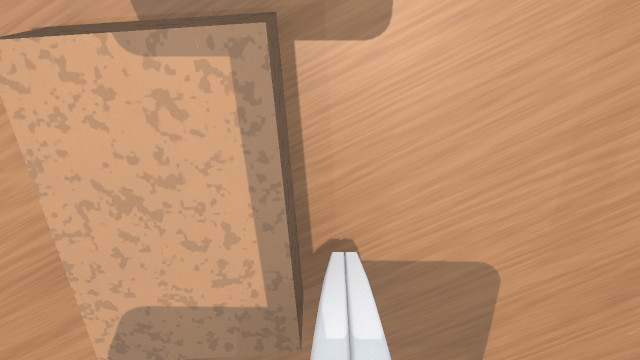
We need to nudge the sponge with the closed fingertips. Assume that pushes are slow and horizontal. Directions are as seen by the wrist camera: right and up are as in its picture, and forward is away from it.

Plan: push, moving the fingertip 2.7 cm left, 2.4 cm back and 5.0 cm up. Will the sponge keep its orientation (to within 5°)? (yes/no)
no

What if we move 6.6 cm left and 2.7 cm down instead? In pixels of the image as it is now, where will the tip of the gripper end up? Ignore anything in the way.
[151, 339]
